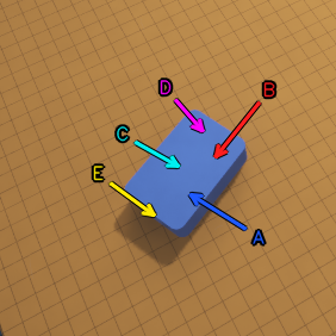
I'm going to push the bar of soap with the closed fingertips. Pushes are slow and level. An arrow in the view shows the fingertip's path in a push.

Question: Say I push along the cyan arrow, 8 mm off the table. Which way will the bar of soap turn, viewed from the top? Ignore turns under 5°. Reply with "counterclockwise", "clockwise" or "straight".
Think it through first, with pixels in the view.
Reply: The push goes from (136, 142) to (177, 166).
In the view, it goes mostly right.
The center of mass is at (188, 172).
The push's line passes through the center of mass.
Pushing right, through the center of mass, slides it with almost no turn.
Answer: straight
